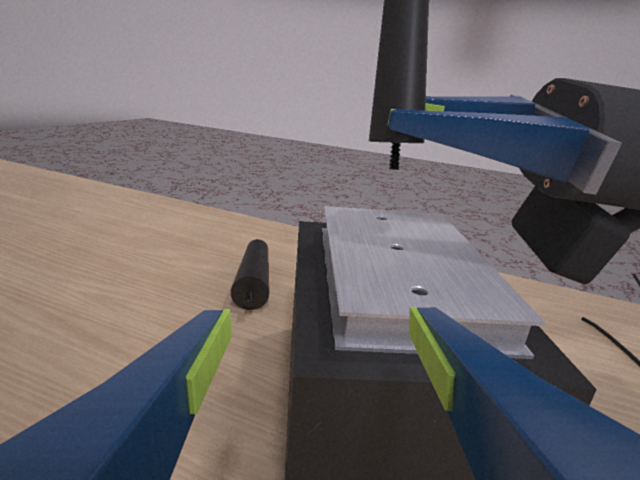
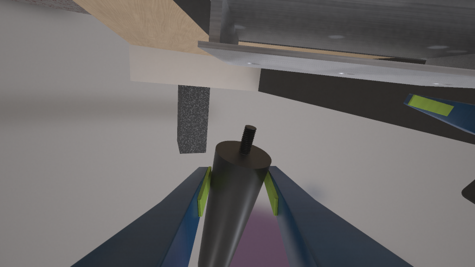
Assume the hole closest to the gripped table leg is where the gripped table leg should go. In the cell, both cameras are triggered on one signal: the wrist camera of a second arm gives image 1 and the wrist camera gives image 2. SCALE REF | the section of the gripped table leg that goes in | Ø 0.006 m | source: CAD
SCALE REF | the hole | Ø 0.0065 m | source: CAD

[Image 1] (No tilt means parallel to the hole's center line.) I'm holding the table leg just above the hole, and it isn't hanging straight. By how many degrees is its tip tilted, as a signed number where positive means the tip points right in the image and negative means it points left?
4.6°

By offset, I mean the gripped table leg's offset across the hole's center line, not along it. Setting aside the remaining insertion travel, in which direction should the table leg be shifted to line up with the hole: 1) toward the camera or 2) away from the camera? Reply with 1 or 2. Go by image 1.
2

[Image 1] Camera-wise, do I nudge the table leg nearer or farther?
farther

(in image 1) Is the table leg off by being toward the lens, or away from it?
Toward the lens, 2.2 mm.

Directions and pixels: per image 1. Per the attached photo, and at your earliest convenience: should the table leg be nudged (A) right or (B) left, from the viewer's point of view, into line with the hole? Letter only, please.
B

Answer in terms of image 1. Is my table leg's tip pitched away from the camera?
No.

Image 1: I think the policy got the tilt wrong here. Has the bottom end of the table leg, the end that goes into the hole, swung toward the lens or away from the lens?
toward

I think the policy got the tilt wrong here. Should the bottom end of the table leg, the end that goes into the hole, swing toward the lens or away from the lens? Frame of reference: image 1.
away
